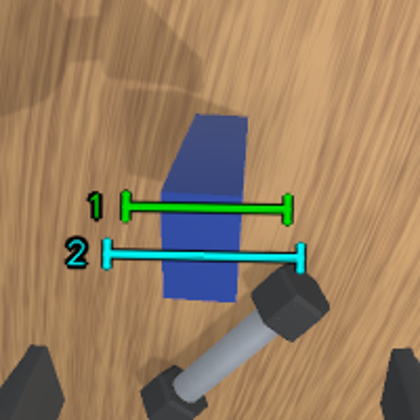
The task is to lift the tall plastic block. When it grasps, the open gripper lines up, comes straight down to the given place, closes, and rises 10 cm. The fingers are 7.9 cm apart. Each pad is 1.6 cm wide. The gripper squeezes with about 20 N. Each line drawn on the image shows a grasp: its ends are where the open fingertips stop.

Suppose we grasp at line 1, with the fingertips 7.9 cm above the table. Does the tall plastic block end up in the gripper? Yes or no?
Yes
